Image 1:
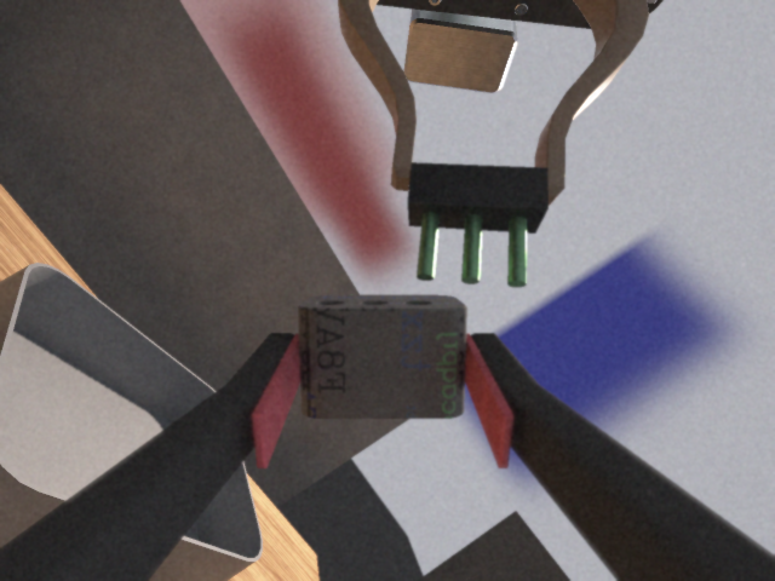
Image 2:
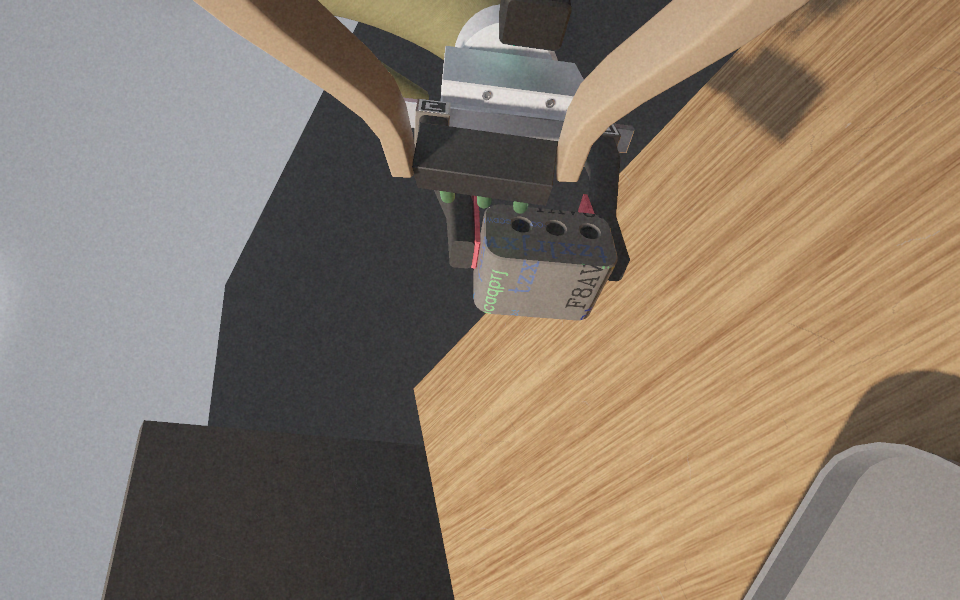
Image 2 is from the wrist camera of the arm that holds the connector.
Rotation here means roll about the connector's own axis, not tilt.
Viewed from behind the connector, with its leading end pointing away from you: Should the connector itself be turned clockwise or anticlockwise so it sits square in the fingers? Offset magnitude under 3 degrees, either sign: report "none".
anticlockwise
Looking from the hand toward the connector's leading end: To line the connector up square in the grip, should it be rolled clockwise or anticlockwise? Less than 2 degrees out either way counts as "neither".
anticlockwise
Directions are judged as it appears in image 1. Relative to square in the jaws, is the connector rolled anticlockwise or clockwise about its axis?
anticlockwise
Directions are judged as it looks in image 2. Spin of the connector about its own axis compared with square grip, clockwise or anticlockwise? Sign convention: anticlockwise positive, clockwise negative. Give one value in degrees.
-7
